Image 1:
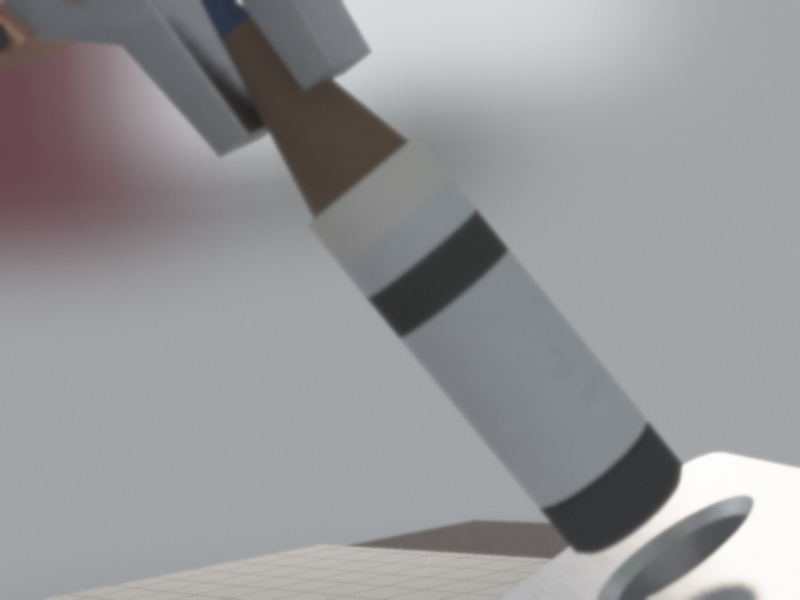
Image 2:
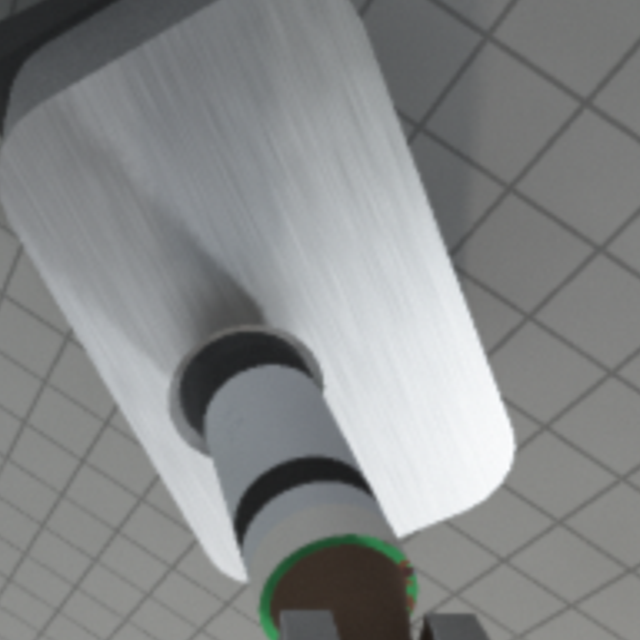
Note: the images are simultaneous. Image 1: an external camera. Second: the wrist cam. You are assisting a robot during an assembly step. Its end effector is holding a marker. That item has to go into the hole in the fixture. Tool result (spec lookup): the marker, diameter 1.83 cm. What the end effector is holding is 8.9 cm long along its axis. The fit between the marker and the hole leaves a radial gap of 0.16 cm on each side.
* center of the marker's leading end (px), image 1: [632, 512]
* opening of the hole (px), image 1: [674, 550]
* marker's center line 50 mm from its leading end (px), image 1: [391, 217]
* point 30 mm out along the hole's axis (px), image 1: [545, 369]
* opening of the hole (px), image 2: [245, 396]
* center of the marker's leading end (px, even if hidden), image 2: [255, 397]
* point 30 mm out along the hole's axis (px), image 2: [269, 496]
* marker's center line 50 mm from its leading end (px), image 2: [326, 572]
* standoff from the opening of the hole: 8.5 mm
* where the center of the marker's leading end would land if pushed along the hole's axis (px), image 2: [248, 371]
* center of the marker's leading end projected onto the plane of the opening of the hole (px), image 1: [669, 565]

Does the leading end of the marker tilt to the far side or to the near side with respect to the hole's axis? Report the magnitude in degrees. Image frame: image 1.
far side, 3 degrees

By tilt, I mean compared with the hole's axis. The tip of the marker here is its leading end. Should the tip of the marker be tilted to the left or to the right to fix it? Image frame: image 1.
The tip should be tilted to the left.

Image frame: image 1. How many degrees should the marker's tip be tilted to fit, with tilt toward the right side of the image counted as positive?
-3°

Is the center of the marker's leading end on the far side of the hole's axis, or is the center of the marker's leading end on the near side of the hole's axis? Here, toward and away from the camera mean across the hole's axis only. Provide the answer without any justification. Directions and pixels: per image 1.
near side

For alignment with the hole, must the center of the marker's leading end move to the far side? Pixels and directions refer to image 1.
yes

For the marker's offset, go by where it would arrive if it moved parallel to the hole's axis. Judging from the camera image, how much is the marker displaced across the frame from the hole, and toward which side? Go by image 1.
1.7 mm toward the left

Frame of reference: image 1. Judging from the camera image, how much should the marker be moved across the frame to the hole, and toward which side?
1.7 mm toward the right
